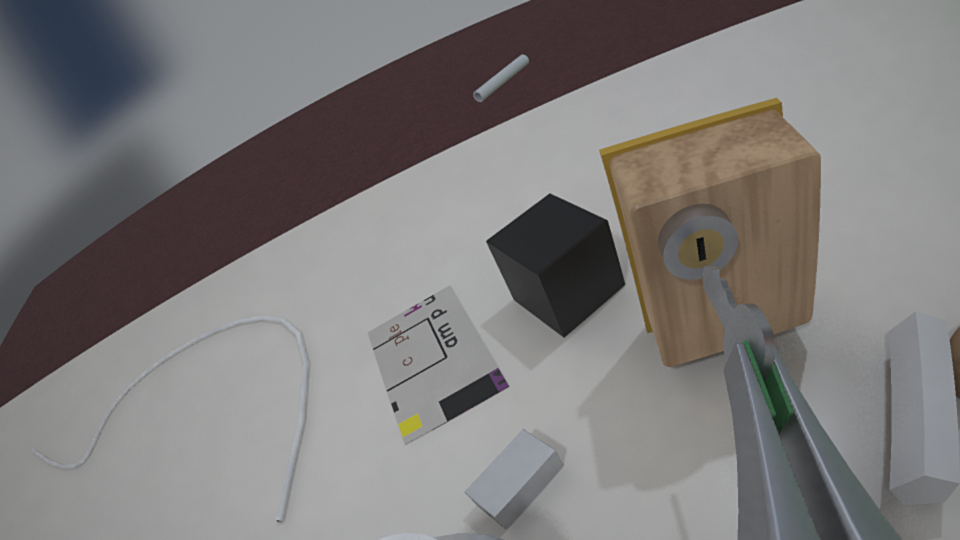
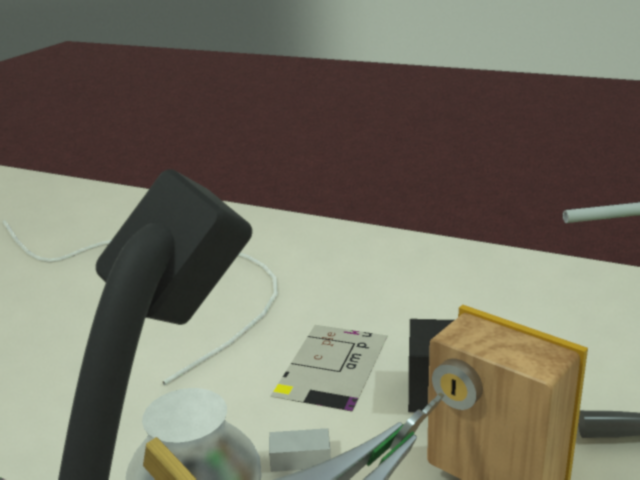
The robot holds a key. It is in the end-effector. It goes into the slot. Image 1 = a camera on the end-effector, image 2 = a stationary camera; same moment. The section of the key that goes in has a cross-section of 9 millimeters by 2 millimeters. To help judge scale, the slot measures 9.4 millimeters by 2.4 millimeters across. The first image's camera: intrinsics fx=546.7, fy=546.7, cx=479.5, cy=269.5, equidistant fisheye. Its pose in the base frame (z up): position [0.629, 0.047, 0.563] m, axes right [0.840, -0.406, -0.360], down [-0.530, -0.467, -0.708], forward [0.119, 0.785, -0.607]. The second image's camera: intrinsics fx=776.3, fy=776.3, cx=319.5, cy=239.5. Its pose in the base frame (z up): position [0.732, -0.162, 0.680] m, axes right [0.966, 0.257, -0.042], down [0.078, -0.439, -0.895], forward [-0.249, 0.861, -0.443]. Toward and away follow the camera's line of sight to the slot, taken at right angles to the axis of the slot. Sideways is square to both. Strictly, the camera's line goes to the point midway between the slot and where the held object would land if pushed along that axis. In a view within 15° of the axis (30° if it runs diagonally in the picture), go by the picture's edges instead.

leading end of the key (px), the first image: (706, 269)
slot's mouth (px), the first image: (701, 249)
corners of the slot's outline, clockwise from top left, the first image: (696, 238), (703, 236), (706, 259), (699, 261)
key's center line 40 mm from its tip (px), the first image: (762, 374)
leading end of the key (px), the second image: (441, 395)
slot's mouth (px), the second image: (453, 387)
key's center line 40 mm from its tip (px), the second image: (396, 442)
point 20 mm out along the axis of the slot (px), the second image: (431, 408)
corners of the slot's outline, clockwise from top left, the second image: (451, 378), (456, 380), (455, 396), (451, 394)
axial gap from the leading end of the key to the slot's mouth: 8.8 mm
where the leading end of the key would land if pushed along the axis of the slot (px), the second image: (451, 386)
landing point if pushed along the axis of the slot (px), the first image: (697, 250)
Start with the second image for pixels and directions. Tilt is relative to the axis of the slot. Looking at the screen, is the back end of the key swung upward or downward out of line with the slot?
downward
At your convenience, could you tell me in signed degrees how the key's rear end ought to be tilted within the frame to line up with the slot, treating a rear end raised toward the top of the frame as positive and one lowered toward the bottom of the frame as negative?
+2°
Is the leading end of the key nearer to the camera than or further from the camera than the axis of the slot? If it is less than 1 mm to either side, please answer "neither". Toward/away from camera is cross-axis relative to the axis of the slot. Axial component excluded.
neither
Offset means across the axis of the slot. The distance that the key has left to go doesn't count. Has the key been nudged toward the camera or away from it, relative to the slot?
Away from it
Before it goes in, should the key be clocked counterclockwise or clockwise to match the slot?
counterclockwise
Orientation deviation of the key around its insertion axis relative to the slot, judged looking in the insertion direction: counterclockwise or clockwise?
clockwise
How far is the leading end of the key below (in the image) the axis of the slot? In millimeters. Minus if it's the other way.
-1.0
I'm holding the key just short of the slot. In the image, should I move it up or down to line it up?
down
